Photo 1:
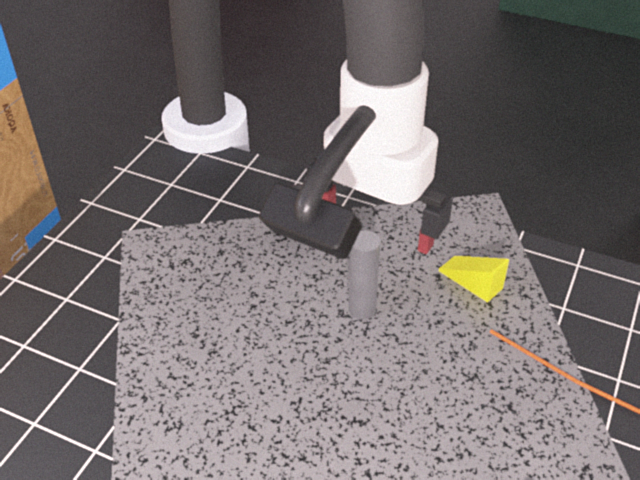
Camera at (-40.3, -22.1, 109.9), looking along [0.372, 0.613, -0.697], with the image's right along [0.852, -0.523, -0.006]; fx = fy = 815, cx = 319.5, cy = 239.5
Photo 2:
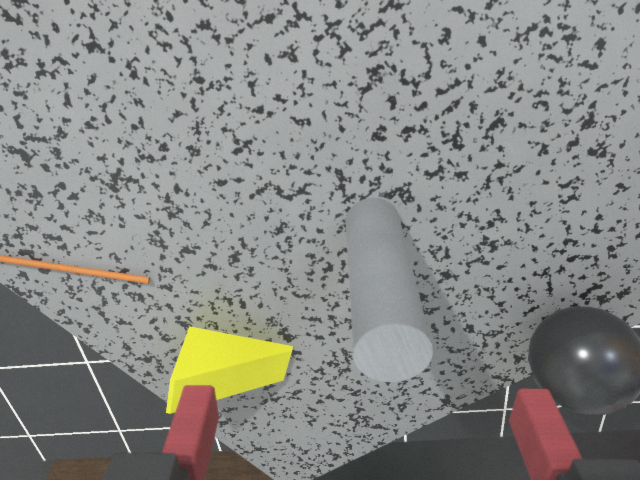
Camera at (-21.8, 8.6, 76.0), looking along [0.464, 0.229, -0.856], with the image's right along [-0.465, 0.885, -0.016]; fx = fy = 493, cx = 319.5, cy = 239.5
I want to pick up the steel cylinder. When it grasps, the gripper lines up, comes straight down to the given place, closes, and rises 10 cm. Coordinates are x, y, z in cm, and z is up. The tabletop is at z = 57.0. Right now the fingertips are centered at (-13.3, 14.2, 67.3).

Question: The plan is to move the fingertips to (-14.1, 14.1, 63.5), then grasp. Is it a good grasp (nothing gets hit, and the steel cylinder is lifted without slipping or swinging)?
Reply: No.

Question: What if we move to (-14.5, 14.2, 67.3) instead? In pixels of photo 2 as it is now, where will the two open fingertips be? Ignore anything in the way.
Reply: (236, 369) and (544, 372)
